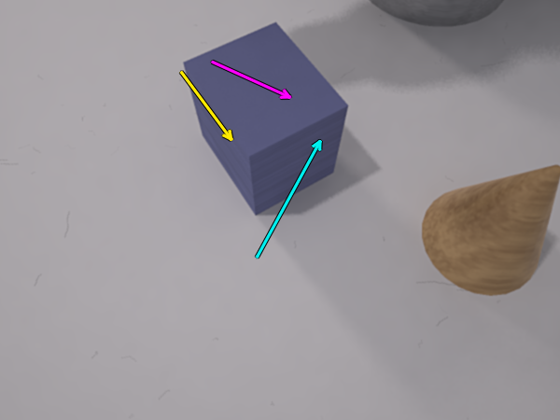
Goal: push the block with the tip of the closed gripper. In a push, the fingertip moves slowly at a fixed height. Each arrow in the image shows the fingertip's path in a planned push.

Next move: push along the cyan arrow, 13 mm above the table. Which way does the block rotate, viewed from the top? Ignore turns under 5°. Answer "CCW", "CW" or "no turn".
CCW
